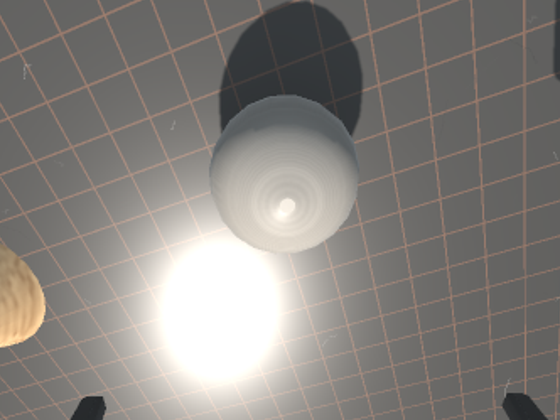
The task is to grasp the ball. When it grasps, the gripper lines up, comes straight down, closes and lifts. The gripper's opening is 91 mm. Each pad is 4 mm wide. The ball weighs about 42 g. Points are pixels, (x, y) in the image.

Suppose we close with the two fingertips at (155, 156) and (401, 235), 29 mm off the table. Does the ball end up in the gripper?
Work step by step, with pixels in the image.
Way in: clear.
The fingers overlap it by 22 mm from their tips.
Width at the pads: 49 mm
Once gripped, the pads press on it about 15° from head-on.
Weight: about 42 g
Center of mass: (283, 178), 5 mm horizontally from the middle of where it's gripped
The pads can hold that.
Answer: Yes.
